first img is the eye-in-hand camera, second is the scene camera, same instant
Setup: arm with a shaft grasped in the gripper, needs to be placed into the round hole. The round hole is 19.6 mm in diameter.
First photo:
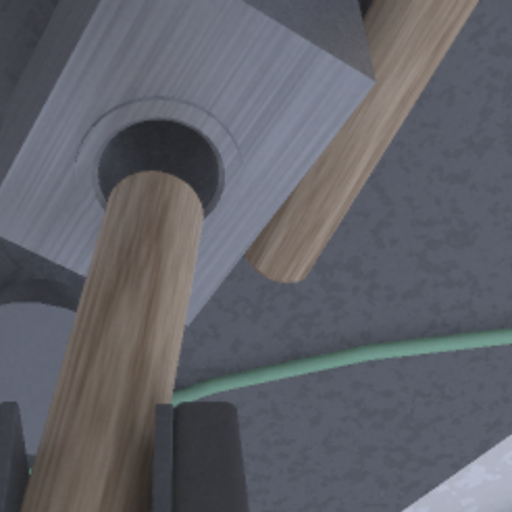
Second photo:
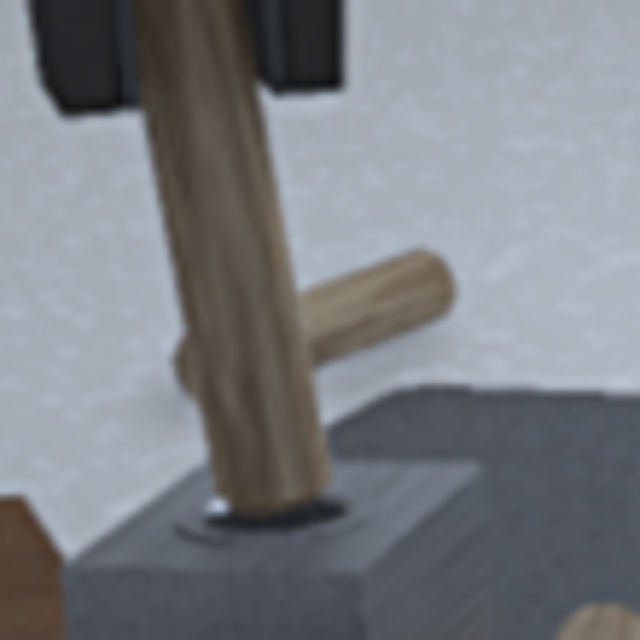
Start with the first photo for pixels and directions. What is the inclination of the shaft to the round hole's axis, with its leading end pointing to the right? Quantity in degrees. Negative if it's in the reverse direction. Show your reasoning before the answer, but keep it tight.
Leading end at (156, 208)
50 mm back along its center line: (107, 421)
If it were straight, that would be at (146, 421)
The difference has a component of 39.5 px to the left
At about 7.59 px/mm, that's 39.5 / 7.59 = 5.2 mm
Its tail end leans asin(5.2 / 50) = 6° that way, so its leading end points to the right
Final answer: +6
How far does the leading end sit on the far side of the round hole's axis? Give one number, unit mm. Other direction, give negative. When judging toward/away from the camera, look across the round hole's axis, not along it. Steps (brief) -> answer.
The first photo: leading end at (156, 208), round hole at (158, 178)
The second photo: leading end at (276, 499), round hole at (274, 511)
Let g be the gap along the axis, d the offset away from the first photo's camera, and s the offset to the right in the first photo
s ≈ -0.1 mm
In the first photo it looks 4.6 mm out along the axis: 0.52 g + 0.85 d = 4.6
In the second photo it looks 1.6 mm out along the axis: 0.97 g - 0.26 d + 0.03 s = 1.6
Solving: g = 2.7 mm, d = 3.8 mm
Final answer: +3.8
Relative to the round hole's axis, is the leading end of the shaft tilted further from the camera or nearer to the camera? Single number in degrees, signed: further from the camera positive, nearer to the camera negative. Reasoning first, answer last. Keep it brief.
Leading end at (156, 208)
50 mm back along its center line: (107, 421)
If it were straight, that would be at (146, 421)
The difference has a component of 3.3 px further from the camera
At about 5.51 px/mm, that's 3.3 / 5.51 = 0.6 mm
Its tail end leans asin(0.6 / 50) = 1° that way, so its leading end points nearer to the camera
Final answer: -1
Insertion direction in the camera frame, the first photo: [0.04, -0.74, 0.67]
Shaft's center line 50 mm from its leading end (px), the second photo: (206, 132)
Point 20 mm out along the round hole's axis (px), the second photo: (262, 365)
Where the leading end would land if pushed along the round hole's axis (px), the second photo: (277, 518)
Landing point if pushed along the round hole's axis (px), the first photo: (156, 199)
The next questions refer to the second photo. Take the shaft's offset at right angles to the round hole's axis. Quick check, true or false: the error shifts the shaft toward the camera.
True
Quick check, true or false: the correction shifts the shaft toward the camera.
False
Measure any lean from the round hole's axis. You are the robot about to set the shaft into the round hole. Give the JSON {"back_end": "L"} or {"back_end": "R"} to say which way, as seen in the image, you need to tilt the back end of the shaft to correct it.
{"back_end": "R"}
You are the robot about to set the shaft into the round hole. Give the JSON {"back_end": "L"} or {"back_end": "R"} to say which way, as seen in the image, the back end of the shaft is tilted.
{"back_end": "L"}
